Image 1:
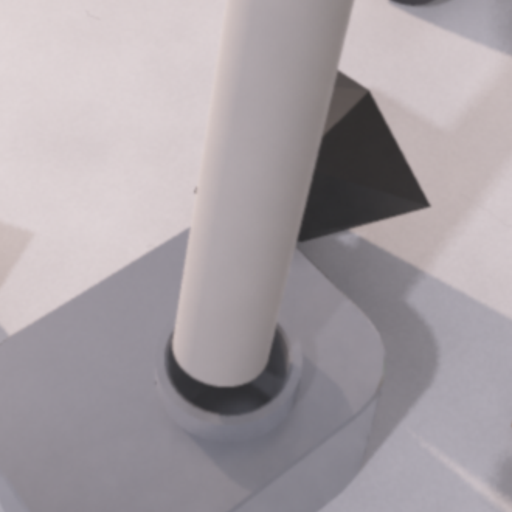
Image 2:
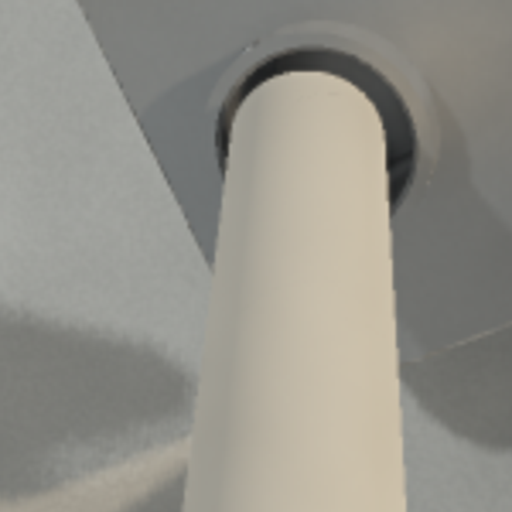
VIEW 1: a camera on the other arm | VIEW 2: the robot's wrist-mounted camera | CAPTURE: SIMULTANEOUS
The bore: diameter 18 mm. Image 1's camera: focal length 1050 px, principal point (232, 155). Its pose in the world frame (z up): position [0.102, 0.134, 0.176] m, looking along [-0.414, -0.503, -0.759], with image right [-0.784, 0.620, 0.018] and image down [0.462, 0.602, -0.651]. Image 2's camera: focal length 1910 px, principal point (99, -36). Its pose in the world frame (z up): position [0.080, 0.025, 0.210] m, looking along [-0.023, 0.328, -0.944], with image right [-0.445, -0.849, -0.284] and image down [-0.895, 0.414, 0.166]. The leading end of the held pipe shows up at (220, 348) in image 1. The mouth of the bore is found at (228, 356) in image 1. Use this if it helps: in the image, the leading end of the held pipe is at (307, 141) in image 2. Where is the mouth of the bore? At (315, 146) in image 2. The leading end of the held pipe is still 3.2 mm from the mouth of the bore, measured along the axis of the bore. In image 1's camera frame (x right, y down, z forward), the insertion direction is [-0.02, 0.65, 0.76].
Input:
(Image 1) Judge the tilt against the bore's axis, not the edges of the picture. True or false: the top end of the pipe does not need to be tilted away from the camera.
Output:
True

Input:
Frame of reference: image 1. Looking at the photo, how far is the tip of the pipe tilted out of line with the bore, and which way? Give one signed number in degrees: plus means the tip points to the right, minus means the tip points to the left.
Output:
-7°

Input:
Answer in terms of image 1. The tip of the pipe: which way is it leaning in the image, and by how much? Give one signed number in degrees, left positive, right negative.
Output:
7°

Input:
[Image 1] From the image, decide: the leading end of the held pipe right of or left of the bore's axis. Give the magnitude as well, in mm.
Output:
left, 1.2 mm

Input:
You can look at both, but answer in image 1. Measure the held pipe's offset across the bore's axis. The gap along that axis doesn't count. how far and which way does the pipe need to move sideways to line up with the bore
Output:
1.2 mm right
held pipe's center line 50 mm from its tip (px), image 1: (277, 60)
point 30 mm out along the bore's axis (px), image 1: (232, 236)
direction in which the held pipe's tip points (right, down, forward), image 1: [-0.14, 0.78, 0.61]
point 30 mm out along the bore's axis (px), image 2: (247, 244)
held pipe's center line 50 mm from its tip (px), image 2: (296, 449)
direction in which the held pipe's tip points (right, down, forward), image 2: [0.12, -0.32, 0.94]
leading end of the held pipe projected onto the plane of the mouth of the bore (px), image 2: (313, 133)
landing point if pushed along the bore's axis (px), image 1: (220, 359)

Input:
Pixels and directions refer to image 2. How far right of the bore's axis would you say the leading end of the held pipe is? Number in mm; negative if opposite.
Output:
-0.2

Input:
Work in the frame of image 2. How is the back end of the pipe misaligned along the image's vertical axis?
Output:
Tilted down

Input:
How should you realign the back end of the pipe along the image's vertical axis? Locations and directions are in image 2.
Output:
Tilt it up
